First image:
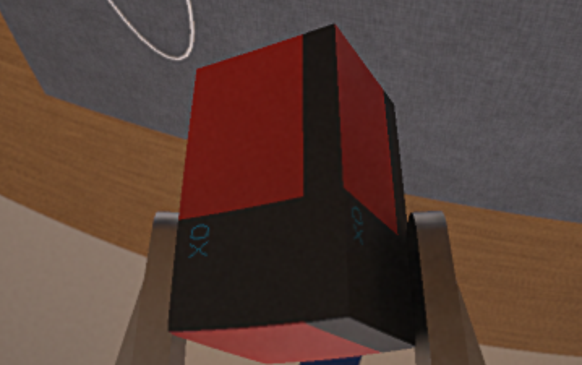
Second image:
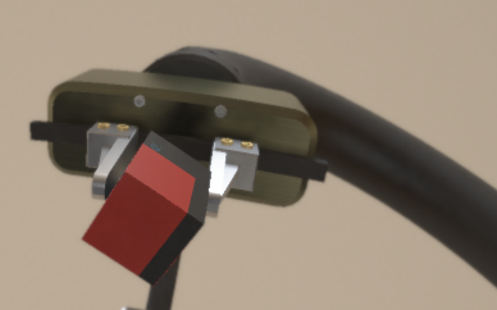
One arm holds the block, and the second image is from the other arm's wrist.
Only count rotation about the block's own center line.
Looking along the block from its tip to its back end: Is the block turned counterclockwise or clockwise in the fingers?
Clockwise
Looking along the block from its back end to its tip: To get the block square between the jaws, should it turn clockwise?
Yes
